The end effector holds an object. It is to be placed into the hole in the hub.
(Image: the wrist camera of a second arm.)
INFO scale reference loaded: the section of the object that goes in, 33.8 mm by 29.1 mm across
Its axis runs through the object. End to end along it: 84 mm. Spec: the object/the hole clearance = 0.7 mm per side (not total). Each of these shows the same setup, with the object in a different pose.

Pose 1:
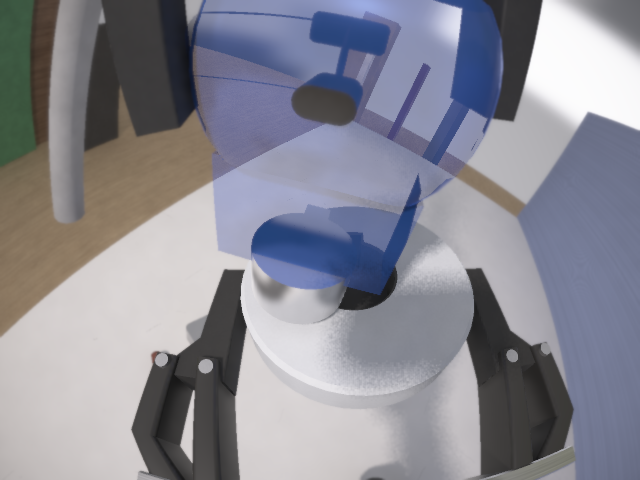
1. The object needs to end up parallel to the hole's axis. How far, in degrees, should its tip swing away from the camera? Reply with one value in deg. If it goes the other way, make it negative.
0
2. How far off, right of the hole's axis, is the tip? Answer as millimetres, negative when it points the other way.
-18
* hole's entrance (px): [351, 271]

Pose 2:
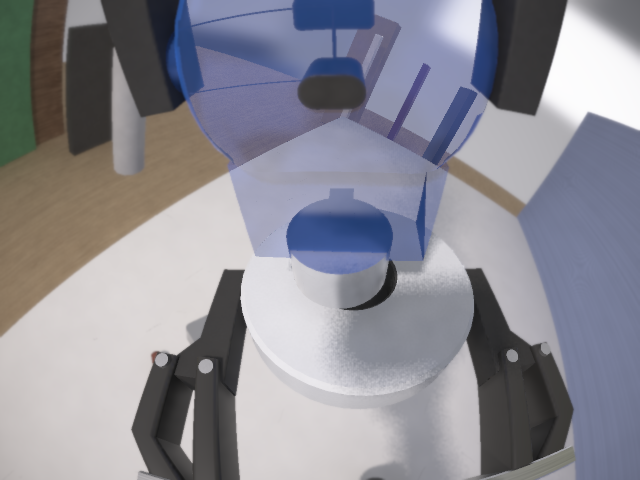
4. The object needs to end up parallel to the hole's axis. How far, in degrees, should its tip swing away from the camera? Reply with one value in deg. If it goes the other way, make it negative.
-4
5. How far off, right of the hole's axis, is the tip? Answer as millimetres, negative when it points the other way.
-4
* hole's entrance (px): [351, 271]

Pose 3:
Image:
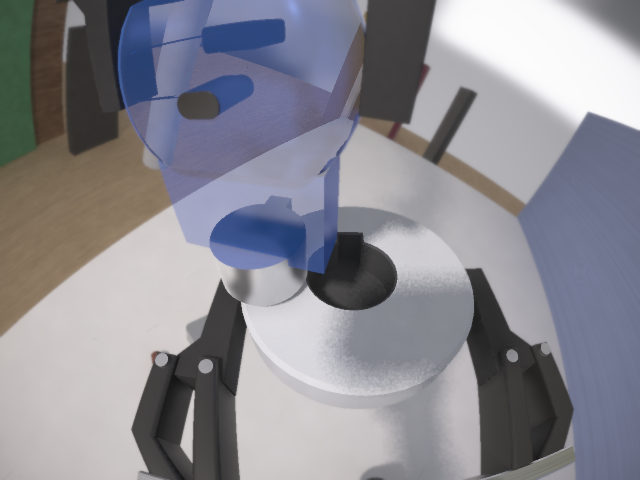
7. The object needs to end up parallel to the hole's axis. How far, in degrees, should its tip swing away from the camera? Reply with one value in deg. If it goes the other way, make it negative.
0
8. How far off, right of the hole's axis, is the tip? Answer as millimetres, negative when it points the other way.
-29
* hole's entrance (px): [351, 271]

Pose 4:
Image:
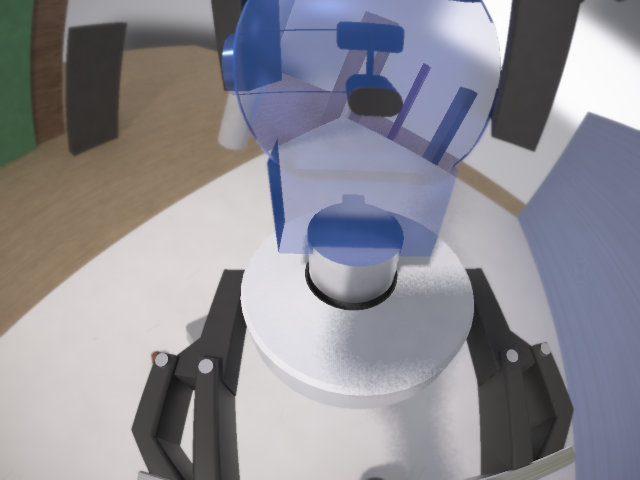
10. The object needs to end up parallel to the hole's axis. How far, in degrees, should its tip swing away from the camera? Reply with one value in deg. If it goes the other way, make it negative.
0
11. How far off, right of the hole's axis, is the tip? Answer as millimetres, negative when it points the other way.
0
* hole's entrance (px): [351, 271]

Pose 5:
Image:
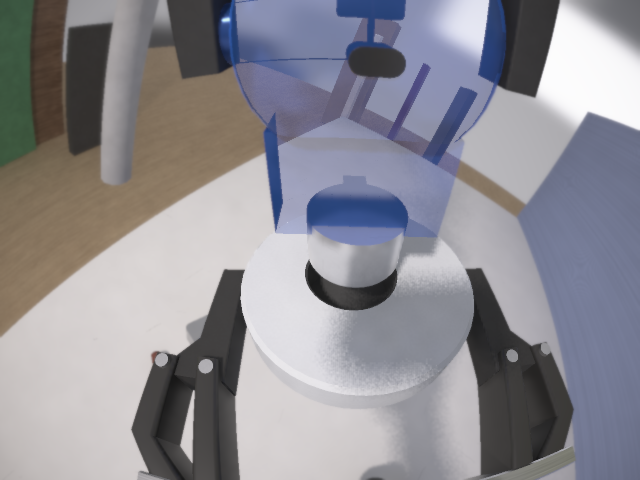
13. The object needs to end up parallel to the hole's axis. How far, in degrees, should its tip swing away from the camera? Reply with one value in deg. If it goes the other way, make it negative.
0
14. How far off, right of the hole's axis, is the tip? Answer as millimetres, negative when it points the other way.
0
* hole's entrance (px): [351, 271]

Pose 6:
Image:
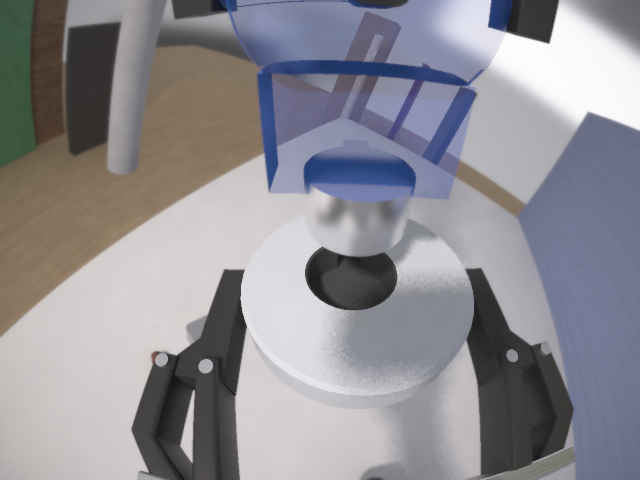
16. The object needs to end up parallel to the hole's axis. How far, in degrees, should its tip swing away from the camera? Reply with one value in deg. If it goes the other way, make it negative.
0
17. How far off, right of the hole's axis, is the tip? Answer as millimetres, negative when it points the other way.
0
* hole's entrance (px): [351, 271]

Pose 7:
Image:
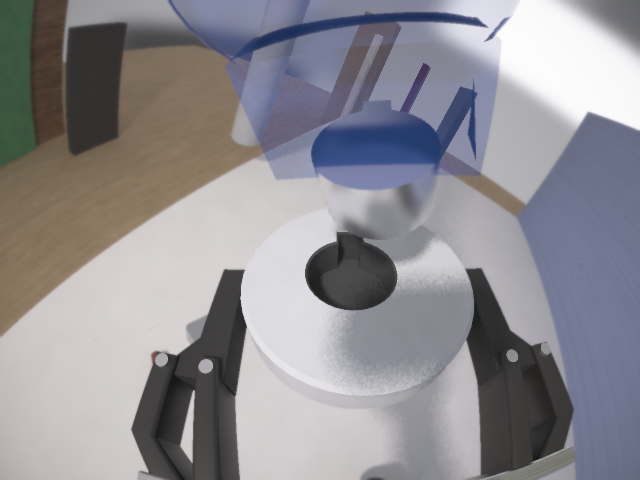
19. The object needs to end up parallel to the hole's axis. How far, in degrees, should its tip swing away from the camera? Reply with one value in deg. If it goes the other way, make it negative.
-15
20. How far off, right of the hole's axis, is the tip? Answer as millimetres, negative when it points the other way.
6
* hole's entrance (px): [351, 271]

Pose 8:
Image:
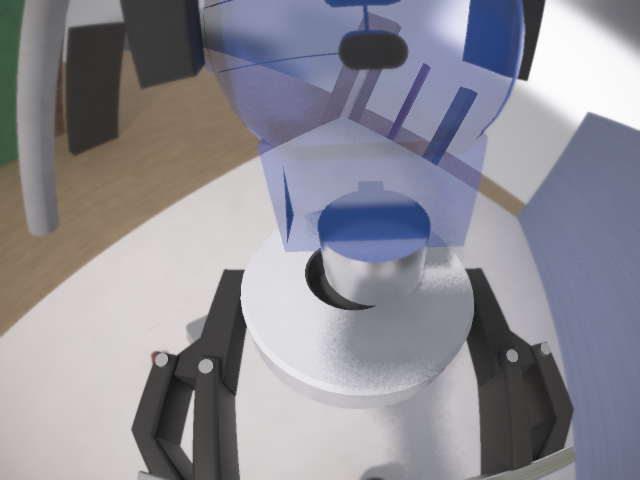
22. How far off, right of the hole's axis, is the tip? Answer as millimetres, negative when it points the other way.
7
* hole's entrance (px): [351, 271]
